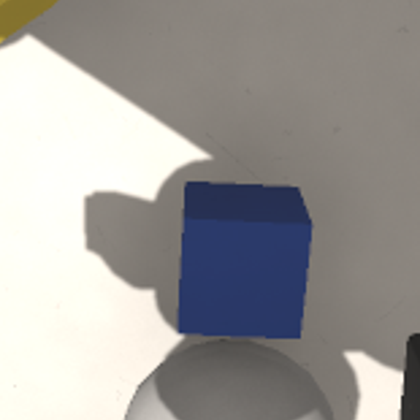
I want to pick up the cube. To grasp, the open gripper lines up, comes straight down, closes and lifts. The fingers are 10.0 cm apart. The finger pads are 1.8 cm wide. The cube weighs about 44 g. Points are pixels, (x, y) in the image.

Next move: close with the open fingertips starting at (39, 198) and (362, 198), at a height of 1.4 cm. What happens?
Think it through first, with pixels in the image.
Way in: clear.
The fingers overlap it by 2.2 cm from their tips.
Width at the pads: 3.6 cm
Once gripped, the pads press on it head-on.
Weight: about 44 g
Center of mass: (240, 257), 1.6 cm horizontally from the middle of where it's gripped
The pads can hold that.
Answer: It's held firmly, and lifts cleanly.
